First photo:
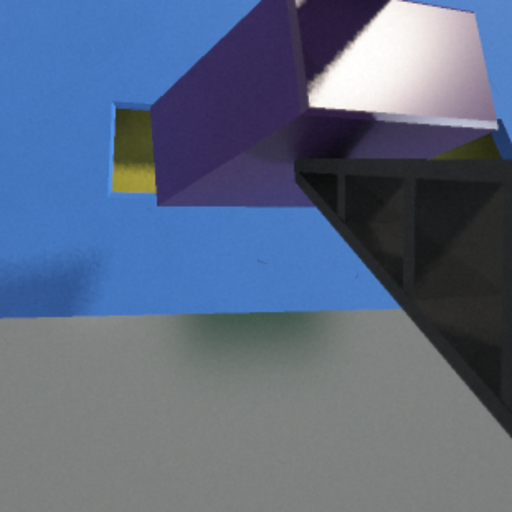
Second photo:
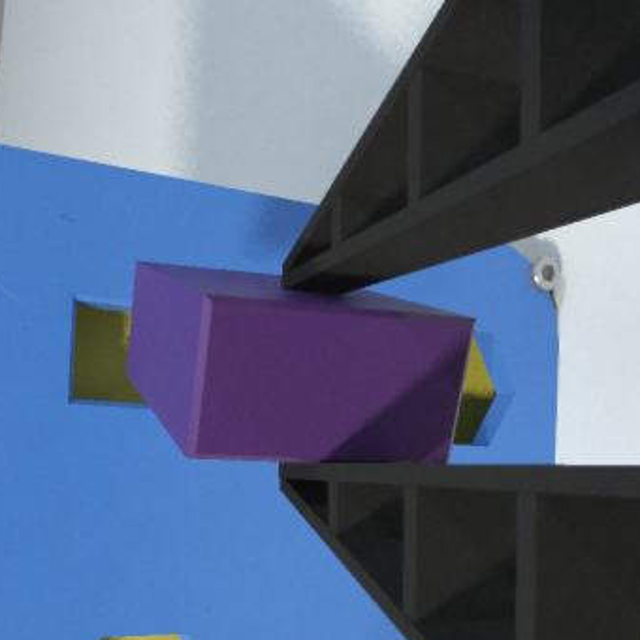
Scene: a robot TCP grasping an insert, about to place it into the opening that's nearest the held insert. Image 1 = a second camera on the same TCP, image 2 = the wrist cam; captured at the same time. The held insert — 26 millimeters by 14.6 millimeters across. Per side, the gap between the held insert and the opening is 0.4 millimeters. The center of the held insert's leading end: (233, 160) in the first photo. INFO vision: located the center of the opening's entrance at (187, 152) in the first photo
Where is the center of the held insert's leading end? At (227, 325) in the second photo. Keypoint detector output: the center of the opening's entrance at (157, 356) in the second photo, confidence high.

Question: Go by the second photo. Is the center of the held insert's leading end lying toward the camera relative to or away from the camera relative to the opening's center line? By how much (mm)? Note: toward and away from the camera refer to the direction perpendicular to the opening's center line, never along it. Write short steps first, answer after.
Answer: The second photo: tip at (227, 325), opening at (157, 356)
The first photo: tip at (233, 160), opening at (187, 152)
Let g be the gap along the axis, d the offset away from the second photo's camera, and s the offset downward in the second photo
s ≈ -1.2 mm
In the second photo it looks 10.1 mm out along the axis: 0.36 g + 0.93 d + 0.01 s = 10.1
In the first photo it looks 6.8 mm out along the axis: 0.25 g - 0.92 d - 0.3 s = 6.8
Solving: g = 27.1 mm, d = 0.4 mm
Final answer: away, 0.4 mm
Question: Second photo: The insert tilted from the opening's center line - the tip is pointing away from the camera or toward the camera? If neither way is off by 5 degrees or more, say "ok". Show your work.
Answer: Tip at (227, 325)
30 mm back along its center line: (302, 368)
If it were straight, that would be at (353, 284)
The difference has a component of 63.3 px toward the camera
At about 8.53 px/mm, that's 63.3 / 8.53 = 7.4 mm
Its back end leans asin(7.4 / 30) = 14° that way, so its tip points away from the camera
Final answer: away
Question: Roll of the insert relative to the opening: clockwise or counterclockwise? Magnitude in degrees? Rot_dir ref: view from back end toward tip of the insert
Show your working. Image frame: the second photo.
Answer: Across its tip, its midline runs from (221, 375) to (233, 275)
Matched to the opening, that would run from (220, 375) to (234, 275)
So it's rolled about 2° counterclockwise
Final answer: counterclockwise, 2 degrees
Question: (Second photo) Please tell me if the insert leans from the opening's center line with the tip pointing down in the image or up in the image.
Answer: up
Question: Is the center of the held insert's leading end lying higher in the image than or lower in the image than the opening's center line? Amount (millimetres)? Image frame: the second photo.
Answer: higher, 1.2 mm
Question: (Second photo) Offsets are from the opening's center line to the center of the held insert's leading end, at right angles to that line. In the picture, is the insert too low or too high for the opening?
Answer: It's too high in the picture.
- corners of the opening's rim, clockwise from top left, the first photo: (116, 106), (258, 115), (254, 196), (112, 192)
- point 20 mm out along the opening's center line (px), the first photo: (219, 152)
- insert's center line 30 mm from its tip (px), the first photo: (349, 87)
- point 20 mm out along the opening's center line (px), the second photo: (206, 341)
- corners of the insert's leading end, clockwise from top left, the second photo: (139, 266), (321, 283), (307, 380), (130, 369)
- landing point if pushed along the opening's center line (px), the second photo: (157, 349)
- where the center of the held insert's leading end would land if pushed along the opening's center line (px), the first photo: (187, 159)
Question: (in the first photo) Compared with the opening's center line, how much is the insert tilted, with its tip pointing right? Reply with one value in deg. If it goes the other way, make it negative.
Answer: -9
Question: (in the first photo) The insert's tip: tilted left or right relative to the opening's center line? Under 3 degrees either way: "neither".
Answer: left
